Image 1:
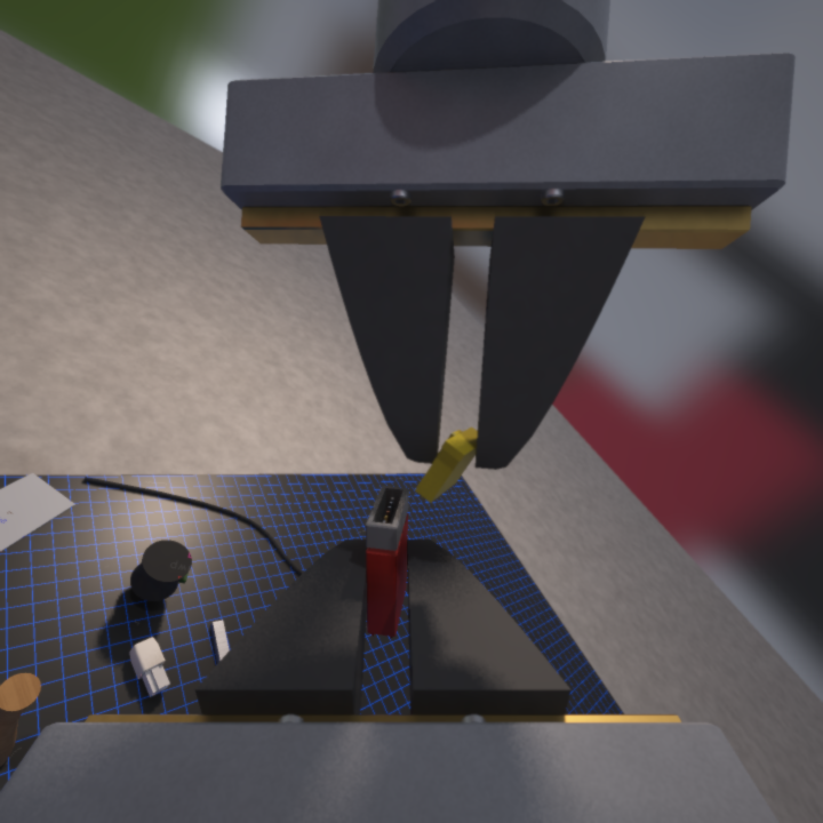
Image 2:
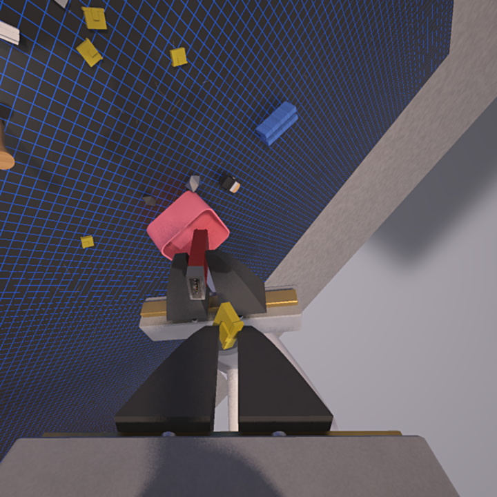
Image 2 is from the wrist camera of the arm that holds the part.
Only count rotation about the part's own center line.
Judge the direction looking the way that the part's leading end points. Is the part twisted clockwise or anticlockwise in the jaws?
clockwise

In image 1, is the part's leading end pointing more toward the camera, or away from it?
away
